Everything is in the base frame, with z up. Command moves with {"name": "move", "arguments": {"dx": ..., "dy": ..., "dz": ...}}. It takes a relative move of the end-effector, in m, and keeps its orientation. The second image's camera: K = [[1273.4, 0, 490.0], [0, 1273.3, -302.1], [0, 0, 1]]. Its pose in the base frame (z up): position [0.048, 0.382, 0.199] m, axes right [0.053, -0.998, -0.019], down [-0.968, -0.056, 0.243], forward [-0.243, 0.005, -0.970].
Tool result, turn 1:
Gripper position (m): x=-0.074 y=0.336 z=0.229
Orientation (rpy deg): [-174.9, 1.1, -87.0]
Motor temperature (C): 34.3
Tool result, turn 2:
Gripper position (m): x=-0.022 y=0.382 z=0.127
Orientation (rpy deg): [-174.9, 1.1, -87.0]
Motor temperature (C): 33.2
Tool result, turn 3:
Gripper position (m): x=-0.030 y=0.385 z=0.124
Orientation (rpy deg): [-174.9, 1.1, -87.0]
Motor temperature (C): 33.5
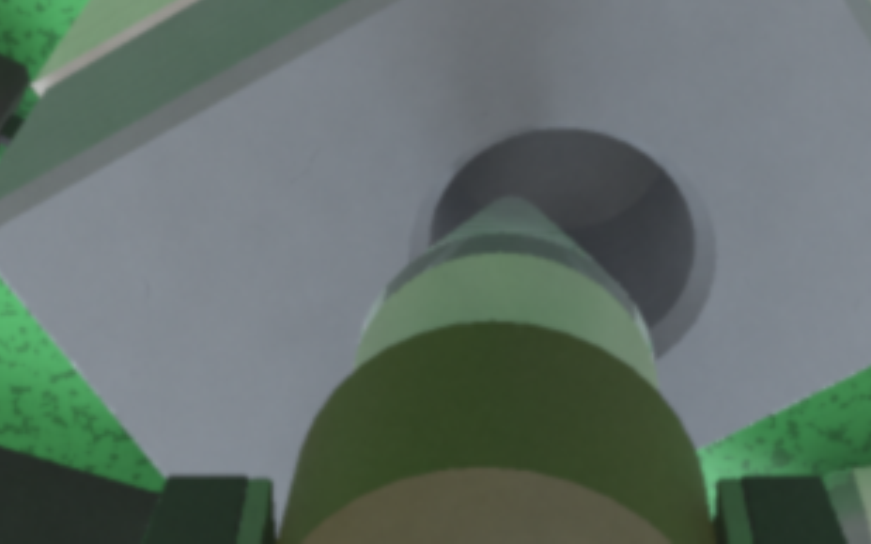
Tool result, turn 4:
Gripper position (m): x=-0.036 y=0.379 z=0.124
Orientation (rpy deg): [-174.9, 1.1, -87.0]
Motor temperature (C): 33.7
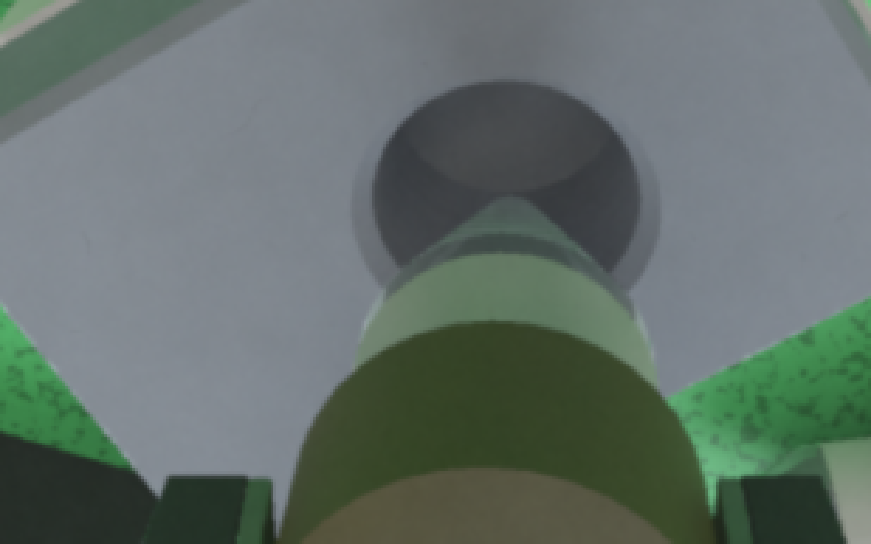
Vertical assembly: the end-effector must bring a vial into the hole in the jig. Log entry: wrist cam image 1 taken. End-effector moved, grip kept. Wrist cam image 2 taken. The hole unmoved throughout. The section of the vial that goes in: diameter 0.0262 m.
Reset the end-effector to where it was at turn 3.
{"name": "move", "arguments": {"dx": 0.006, "dy": 0.006, "dz": 0.000}}
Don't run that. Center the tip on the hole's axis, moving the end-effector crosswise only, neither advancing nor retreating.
{"name": "move", "arguments": {"dx": 0.001, "dy": 0.001, "dz": 0.000}}
